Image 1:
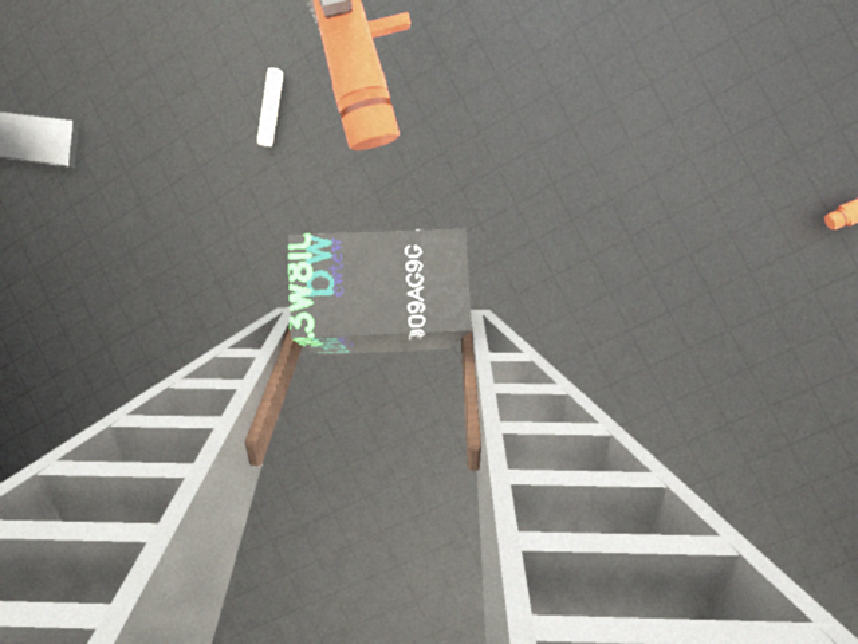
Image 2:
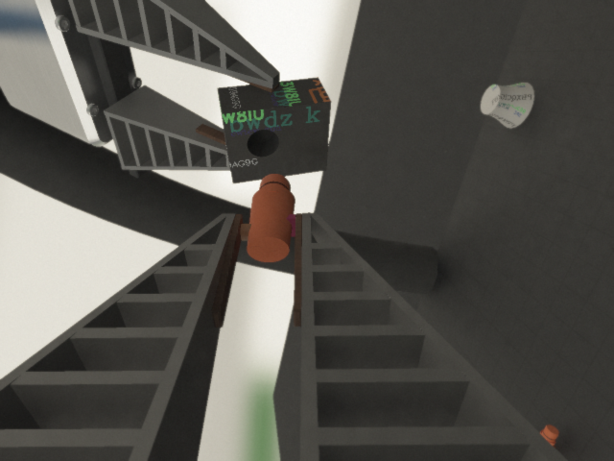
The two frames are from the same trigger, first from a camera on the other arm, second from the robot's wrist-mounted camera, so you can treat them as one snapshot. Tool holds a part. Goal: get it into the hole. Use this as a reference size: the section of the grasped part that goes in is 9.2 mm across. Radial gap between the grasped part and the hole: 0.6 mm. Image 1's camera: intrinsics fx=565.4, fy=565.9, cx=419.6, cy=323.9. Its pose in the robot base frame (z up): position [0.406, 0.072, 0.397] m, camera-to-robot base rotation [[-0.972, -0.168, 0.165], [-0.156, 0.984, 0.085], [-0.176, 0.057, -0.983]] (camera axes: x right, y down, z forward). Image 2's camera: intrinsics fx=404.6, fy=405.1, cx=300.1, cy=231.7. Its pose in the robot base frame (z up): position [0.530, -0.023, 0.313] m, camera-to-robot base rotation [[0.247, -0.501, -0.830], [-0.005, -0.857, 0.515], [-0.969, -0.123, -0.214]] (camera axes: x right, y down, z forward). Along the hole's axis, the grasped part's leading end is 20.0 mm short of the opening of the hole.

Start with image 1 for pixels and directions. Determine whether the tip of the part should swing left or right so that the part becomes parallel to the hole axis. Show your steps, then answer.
Tip at x=374, y=142
20 mm back along its center line: x=344, y=28
If it were straight, that would be at x=370, y=38
The difference has a component of 25.3 px left
At about 5.59 px/mm, that's 25.3 / 5.59 = 4.5 mm
Its tail end leans asin(4.5 / 20) = 13° that way, so its tip points right
Answer: Left
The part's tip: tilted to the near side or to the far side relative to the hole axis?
Far side
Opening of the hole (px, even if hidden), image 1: x=371, y=251
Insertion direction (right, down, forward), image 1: [0.05, 0.99, -0.12]
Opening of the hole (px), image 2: x=263, y=143
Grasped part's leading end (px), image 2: x=275, y=187
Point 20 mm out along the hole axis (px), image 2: x=274, y=183
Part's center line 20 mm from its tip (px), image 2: x=270, y=225
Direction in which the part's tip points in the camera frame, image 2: [0.00, -0.57, 0.82]
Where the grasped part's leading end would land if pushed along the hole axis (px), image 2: x=263, y=147
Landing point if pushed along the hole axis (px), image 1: x=379, y=251
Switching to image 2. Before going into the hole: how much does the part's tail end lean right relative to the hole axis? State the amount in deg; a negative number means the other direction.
-11
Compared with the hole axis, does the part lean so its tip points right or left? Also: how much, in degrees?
11 degrees right
